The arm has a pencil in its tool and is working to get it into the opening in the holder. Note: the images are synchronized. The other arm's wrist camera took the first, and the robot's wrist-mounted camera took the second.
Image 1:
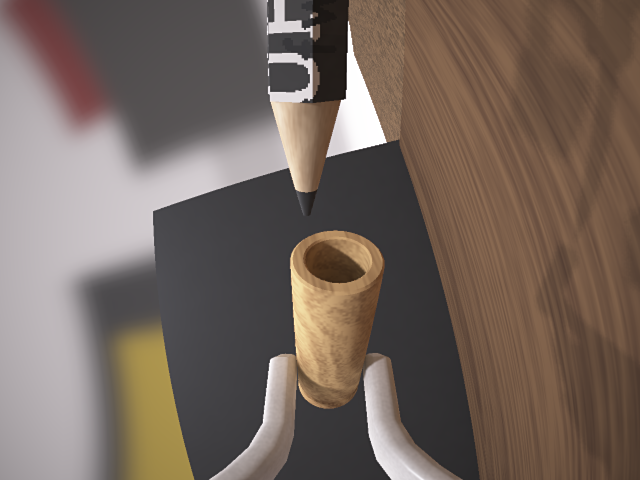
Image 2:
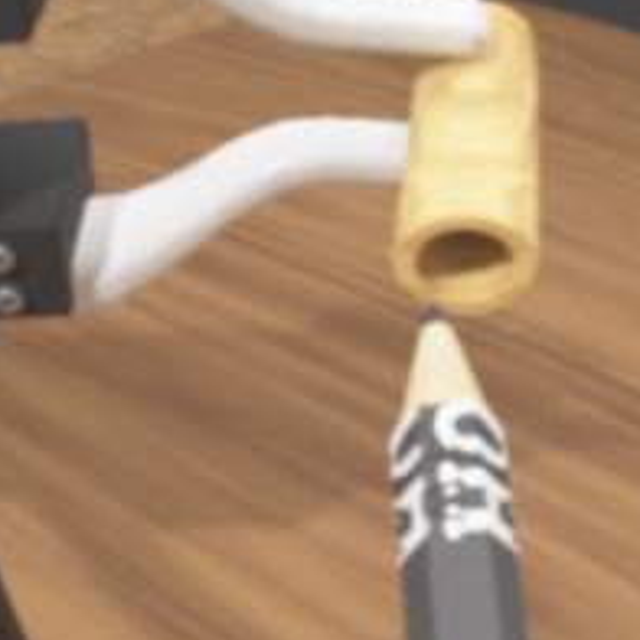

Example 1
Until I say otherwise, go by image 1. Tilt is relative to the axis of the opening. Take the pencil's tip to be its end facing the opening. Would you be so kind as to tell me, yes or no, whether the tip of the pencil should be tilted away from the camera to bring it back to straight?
Yes

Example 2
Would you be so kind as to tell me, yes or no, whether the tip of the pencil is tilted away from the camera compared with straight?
No

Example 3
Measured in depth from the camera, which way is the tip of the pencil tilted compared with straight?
Toward the camera

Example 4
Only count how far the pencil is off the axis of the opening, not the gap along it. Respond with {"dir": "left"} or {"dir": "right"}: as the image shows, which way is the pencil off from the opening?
{"dir": "left"}

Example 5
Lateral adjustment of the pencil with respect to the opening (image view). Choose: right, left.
Right

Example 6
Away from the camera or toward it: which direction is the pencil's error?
Toward the camera.
